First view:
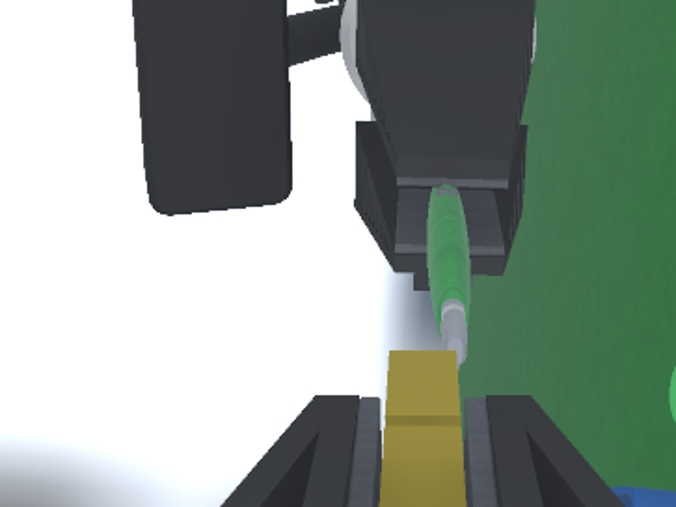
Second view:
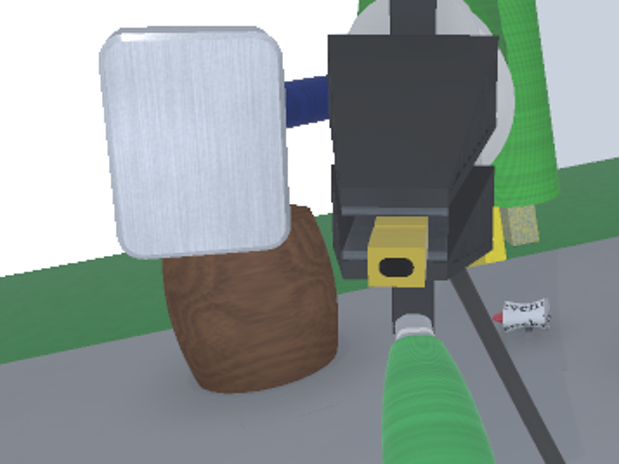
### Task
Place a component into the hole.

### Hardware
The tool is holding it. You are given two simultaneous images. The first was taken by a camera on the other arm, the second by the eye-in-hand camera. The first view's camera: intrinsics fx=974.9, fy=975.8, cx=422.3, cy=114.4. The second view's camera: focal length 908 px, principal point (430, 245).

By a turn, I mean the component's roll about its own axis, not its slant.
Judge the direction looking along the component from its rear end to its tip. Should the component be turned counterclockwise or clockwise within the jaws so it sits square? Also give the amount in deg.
0 degrees
